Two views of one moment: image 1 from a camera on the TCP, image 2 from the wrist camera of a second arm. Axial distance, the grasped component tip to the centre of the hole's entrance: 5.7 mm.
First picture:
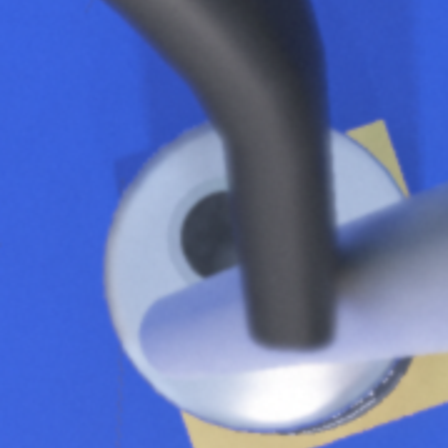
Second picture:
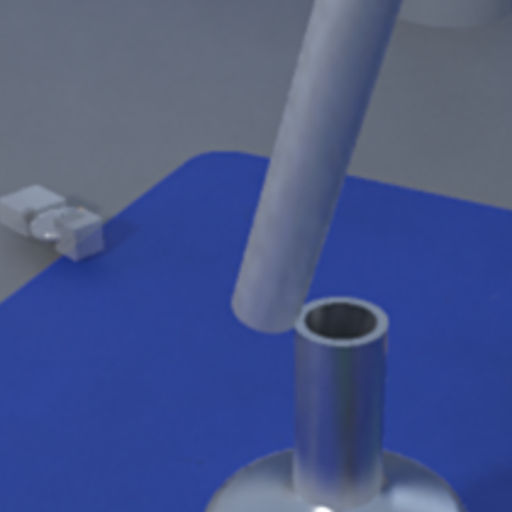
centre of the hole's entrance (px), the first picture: (227, 238)
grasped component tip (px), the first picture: (182, 336)
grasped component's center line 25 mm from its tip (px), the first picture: (225, 325)
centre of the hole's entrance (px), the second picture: (341, 320)
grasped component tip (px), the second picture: (266, 308)
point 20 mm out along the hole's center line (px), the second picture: (343, 201)
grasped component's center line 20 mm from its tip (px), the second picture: (297, 203)
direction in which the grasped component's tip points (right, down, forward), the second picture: [-0.32, 0.67, 0.67]
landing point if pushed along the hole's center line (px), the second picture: (266, 341)
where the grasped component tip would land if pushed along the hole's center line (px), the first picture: (190, 339)
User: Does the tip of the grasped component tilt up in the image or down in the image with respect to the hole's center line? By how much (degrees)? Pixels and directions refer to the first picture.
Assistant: up, 0.9°
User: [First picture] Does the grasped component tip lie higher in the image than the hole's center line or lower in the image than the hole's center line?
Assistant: lower
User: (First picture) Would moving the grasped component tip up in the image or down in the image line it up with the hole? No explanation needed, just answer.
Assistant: up
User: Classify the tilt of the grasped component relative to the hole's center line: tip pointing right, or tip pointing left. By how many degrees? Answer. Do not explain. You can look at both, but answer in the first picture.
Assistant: left, 18.3°
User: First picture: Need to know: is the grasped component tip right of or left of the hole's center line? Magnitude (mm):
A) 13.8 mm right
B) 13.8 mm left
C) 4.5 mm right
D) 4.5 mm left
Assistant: D
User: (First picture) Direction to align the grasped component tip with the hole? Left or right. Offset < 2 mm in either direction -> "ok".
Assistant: right
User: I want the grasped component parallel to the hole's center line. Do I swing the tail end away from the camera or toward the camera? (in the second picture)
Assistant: away
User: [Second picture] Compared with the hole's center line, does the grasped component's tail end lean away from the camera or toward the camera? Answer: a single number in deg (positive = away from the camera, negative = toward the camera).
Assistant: -12.8
